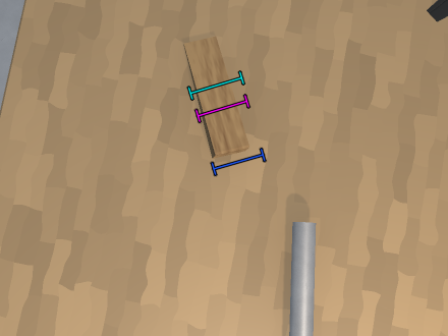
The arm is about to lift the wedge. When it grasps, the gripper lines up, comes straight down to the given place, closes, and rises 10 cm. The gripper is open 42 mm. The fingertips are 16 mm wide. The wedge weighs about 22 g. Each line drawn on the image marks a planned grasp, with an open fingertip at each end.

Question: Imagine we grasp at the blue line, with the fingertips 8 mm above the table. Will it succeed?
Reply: No
